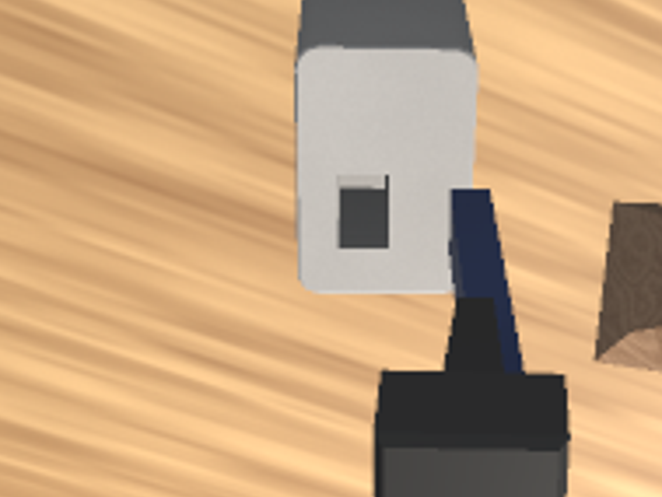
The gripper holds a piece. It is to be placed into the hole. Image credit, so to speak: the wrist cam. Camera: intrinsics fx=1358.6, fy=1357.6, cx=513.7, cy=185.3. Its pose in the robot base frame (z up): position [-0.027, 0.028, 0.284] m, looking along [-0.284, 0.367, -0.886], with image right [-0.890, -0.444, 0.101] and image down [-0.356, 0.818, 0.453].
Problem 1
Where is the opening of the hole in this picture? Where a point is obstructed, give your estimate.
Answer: (363, 211)
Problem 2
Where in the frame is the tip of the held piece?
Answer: (469, 219)
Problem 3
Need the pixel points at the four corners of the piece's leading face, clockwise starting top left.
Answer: (454, 191), (485, 190), (483, 246), (453, 246)
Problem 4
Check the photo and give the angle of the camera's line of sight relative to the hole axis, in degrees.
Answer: 28
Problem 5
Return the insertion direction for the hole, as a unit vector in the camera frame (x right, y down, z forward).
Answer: [-0.10, -0.45, 0.89]
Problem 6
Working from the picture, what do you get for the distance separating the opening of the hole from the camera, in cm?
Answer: 21.8 cm
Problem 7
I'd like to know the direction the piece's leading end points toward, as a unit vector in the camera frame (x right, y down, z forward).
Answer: [-0.10, -0.45, 0.89]
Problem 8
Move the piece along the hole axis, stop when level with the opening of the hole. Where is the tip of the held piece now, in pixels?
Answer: (469, 218)
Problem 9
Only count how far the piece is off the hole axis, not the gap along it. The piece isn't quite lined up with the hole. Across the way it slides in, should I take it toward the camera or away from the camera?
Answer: toward
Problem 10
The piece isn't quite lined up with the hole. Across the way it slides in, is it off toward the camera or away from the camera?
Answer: away
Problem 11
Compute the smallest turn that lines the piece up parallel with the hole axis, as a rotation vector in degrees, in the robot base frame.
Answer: [0, 0, 0]
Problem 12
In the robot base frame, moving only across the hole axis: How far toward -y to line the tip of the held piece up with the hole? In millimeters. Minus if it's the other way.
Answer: -5.6
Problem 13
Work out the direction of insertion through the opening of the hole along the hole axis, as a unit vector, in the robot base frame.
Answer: [0.00, 0.00, -1.00]
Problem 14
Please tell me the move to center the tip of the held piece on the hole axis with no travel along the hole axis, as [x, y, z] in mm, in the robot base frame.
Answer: [16.0, 5.6, 0.0]
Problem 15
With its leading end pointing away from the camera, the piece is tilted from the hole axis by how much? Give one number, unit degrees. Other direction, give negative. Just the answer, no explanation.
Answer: 0
